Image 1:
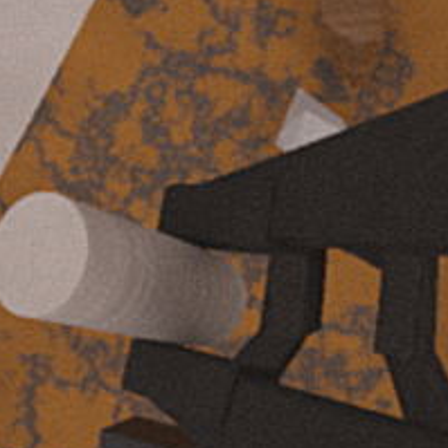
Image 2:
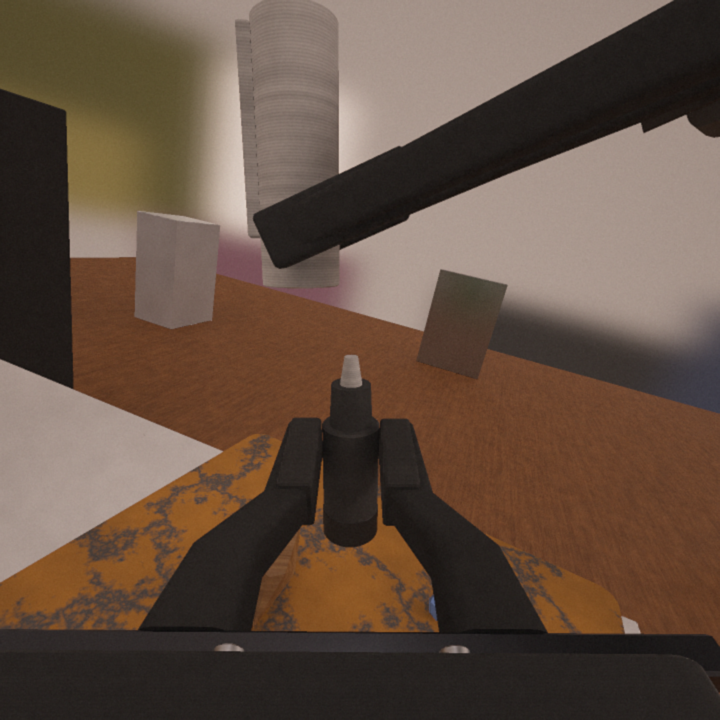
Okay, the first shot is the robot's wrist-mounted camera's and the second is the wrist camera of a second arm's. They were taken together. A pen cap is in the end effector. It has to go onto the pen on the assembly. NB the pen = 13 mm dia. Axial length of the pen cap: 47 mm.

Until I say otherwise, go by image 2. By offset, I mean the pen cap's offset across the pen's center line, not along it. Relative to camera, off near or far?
Near
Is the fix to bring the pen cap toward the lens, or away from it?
Away from the lens, 23.8 mm.
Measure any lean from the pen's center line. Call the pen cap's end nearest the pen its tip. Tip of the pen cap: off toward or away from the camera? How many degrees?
Toward, 2°
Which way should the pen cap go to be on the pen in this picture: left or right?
right
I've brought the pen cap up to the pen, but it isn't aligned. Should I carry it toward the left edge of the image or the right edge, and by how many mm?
The right edge, 11.9 mm
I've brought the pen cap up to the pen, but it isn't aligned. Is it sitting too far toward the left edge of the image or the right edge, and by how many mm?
The left edge, 11.9 mm
